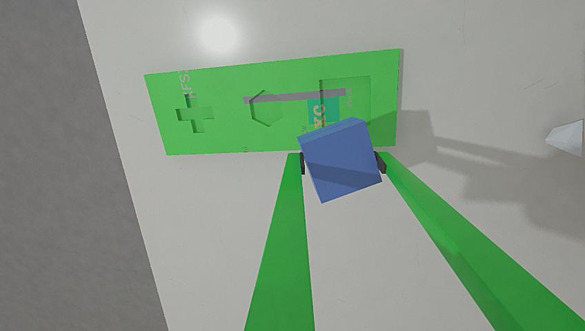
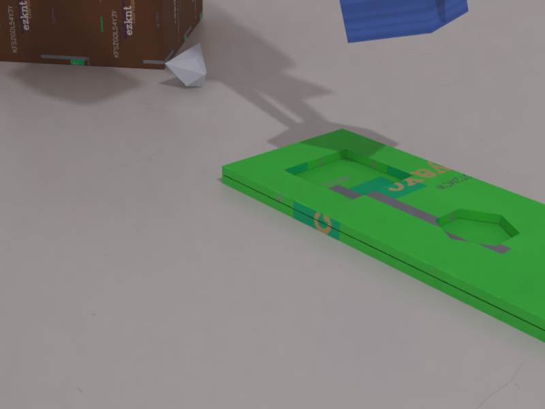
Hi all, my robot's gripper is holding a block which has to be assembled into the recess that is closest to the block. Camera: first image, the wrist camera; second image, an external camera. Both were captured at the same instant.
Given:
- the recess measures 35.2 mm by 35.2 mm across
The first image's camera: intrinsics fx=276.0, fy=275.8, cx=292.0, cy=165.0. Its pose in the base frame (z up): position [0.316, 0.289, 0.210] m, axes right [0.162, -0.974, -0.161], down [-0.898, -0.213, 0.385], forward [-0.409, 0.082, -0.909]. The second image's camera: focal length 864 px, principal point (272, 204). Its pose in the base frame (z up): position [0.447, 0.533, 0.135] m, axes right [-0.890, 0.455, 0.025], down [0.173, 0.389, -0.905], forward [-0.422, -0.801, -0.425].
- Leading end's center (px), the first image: (332, 153)
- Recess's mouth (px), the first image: (345, 103)
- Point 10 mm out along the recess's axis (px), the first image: (345, 105)
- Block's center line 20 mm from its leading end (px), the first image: (341, 162)
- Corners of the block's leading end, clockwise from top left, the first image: (296, 137), (352, 116), (367, 169), (314, 189)
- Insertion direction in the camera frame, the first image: [0.16, -0.39, 0.91]
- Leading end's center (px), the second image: (408, 27)
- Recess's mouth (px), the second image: (348, 172)
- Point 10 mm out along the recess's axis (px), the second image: (350, 148)
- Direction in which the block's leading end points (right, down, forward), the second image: [0.22, 0.92, 0.32]
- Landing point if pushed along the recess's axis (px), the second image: (395, 167)
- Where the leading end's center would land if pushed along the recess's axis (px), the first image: (334, 128)
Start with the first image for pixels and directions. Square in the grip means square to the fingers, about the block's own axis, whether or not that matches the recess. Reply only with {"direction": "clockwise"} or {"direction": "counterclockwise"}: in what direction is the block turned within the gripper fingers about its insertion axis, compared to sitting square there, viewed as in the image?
{"direction": "counterclockwise"}
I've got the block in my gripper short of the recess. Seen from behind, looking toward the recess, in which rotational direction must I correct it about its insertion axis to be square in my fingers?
Clockwise
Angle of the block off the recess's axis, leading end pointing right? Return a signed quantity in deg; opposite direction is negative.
-13
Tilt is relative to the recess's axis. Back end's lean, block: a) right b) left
a
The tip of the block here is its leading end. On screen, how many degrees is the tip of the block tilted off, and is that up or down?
8°, down
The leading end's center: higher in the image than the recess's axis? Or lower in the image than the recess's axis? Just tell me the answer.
Lower
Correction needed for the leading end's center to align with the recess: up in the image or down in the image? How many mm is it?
Up, 19 mm
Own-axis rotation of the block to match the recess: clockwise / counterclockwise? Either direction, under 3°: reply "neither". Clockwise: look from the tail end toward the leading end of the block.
Clockwise
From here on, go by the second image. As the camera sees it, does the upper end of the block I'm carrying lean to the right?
No
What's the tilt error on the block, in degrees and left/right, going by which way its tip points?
15° right
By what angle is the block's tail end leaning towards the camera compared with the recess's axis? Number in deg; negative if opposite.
-4
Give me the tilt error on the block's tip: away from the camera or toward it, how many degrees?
Toward the camera, 4°
